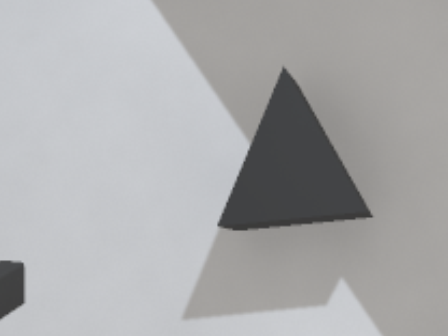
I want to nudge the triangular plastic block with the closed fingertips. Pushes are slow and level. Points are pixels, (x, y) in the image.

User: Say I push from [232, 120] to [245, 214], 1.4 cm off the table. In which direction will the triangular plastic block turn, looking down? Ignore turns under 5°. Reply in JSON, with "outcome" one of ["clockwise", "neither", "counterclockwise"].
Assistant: {"outcome": "counterclockwise"}

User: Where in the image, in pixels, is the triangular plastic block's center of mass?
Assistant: [296, 171]

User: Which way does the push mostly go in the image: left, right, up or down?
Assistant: down
